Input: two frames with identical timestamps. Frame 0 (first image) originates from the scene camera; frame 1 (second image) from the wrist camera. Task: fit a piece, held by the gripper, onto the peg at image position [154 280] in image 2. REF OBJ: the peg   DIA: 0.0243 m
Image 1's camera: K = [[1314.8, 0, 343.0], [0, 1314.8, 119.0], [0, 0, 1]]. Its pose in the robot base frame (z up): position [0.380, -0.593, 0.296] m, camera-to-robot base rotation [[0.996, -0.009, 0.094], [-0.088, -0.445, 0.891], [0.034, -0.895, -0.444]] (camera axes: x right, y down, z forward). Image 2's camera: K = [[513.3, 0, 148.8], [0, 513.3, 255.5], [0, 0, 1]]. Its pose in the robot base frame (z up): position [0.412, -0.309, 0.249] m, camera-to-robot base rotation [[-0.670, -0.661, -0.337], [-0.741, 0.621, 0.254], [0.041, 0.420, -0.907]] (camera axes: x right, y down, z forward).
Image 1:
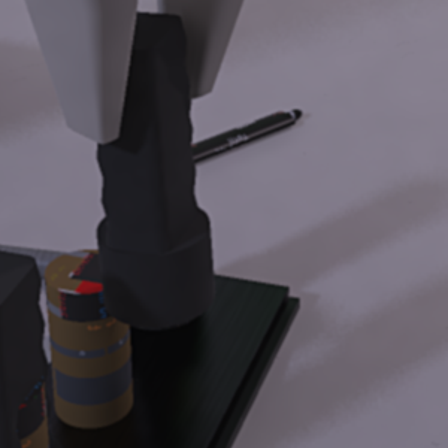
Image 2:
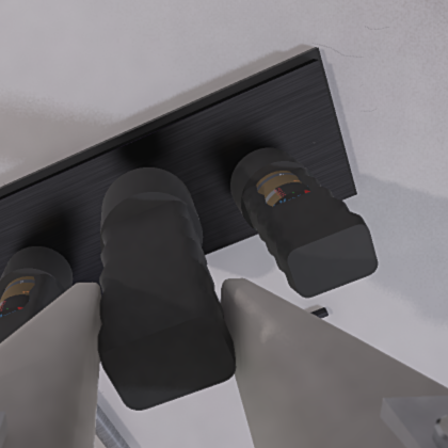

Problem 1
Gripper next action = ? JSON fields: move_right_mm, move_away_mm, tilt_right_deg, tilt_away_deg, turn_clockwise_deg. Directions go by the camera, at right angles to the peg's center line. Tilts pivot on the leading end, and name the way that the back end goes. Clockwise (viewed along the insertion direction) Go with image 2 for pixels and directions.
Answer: {"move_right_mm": -0.4, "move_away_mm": 28.5, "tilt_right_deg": -1, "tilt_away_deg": -3, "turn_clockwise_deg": 0}
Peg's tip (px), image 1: (85, 270)
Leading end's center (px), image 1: (160, 297)
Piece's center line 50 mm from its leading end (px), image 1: (145, 142)
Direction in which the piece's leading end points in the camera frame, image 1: [0.02, 0.90, 0.43]
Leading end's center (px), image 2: (147, 211)
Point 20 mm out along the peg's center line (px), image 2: (157, 307)
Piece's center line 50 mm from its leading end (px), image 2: (157, 284)
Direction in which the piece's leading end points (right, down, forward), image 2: [-0.06, -0.47, 0.88]
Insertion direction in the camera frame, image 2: [-0.04, -0.42, 0.91]
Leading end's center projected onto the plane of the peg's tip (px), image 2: (147, 209)
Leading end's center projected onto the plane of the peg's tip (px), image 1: (160, 301)
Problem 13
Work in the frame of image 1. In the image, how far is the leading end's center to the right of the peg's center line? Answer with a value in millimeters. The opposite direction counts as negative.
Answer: 21
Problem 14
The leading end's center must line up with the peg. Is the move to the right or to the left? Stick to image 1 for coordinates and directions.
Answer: Left
